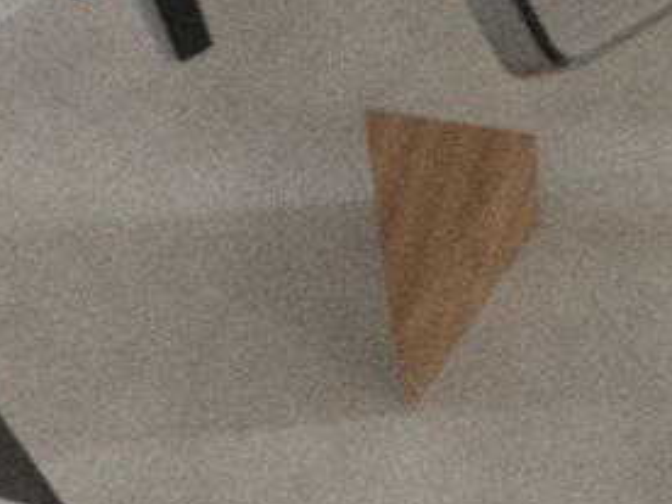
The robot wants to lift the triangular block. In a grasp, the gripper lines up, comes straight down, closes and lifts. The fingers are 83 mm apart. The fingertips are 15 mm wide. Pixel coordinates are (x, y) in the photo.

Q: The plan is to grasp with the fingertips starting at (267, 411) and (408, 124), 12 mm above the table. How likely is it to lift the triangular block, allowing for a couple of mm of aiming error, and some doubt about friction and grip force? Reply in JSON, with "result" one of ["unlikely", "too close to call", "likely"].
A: {"result": "too close to call"}
